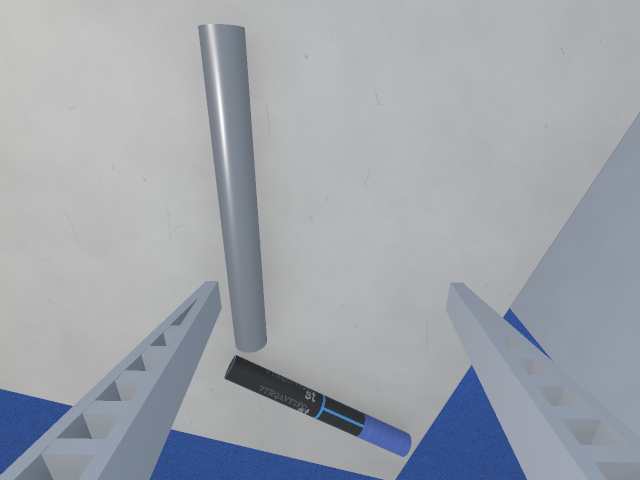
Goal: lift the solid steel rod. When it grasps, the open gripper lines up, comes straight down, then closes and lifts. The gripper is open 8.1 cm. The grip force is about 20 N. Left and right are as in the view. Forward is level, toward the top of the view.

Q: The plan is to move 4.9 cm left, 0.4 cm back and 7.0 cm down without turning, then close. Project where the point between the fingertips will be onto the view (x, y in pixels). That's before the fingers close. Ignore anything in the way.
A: [239, 229]

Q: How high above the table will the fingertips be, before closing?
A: 0.8 cm

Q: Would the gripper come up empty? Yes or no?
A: No
